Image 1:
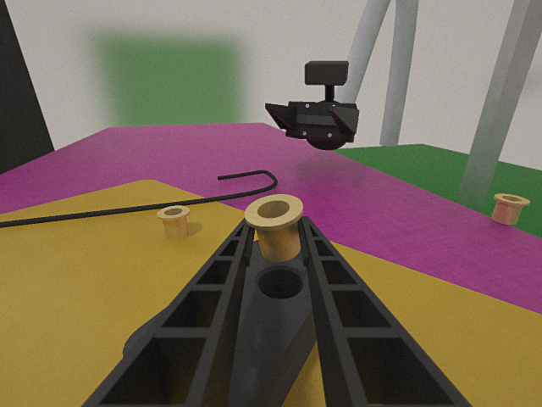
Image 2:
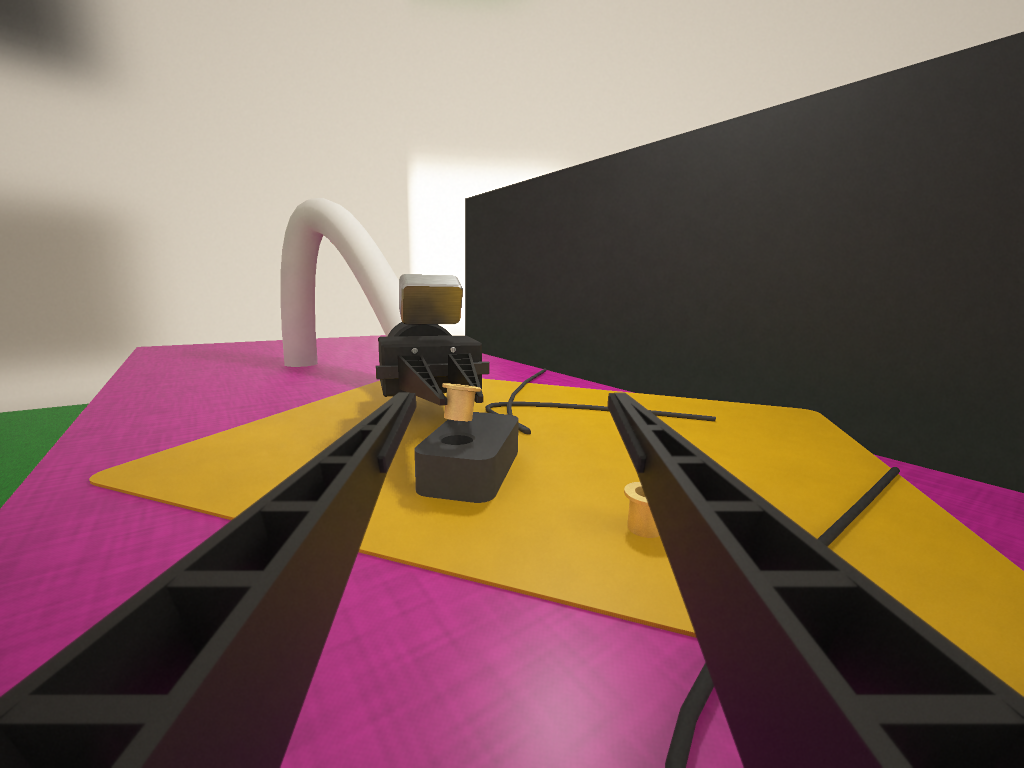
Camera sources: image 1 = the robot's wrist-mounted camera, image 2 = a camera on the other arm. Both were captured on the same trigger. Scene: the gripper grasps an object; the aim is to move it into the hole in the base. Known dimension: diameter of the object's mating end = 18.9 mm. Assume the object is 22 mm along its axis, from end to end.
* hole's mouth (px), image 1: (280, 280)
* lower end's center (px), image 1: (281, 248)
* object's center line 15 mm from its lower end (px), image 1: (276, 222)
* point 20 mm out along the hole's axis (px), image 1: (280, 245)
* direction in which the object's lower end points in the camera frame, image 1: [0.16, 0.84, 0.53]
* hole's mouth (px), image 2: (456, 438)
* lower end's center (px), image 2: (458, 418)
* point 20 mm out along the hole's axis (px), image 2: (456, 410)
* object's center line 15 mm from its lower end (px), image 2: (460, 396)
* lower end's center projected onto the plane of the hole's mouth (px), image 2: (458, 440)
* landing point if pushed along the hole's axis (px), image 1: (280, 274)

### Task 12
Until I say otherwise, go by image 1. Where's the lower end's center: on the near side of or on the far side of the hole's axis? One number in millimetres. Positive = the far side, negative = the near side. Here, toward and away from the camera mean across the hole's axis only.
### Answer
4.7

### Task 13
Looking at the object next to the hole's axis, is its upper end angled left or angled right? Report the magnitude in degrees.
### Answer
left, 9°

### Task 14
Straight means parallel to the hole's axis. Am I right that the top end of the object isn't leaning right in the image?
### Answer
Yes

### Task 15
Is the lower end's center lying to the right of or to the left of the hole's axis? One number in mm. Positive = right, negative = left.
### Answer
0.1

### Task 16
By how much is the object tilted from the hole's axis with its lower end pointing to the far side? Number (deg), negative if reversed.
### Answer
8

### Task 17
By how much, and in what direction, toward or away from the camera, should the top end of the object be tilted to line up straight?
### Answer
8° away from the camera
